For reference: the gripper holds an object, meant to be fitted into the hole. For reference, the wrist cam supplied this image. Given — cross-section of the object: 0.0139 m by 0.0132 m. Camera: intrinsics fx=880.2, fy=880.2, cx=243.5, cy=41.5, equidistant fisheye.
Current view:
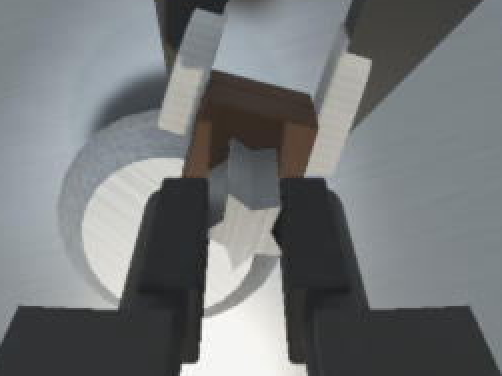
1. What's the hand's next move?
It's lined up and straight, so guide it straight in.

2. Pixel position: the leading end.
(246, 169)

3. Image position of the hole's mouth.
(246, 169)

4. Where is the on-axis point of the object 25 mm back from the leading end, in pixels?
(245, 223)

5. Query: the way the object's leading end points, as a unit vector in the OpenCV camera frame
[0.01, -0.22, 0.98]

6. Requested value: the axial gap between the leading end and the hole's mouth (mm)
0 mm

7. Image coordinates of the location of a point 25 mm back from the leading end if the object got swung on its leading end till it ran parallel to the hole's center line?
(246, 223)

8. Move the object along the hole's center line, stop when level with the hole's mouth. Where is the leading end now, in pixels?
(246, 169)
